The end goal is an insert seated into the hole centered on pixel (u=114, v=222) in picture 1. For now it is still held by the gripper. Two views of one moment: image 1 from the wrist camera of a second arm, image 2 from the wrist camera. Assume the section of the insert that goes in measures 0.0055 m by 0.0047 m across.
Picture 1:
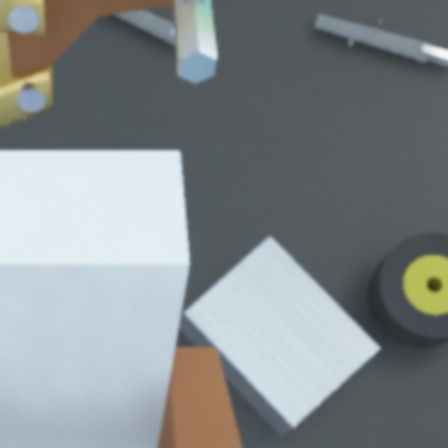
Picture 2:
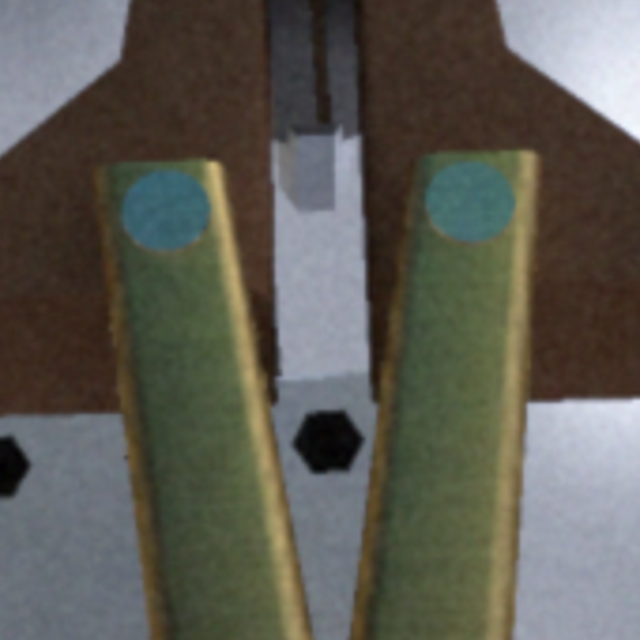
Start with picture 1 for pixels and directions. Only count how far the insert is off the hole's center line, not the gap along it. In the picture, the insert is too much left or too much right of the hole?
Too much right
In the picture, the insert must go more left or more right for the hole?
More left
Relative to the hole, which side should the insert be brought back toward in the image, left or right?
Left
